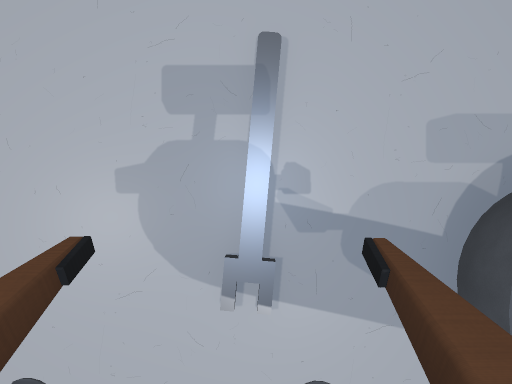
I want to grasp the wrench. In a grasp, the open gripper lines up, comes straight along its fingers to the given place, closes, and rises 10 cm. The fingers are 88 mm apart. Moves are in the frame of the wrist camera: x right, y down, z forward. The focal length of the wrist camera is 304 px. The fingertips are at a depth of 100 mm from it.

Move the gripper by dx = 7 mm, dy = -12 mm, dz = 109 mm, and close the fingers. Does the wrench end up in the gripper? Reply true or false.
false
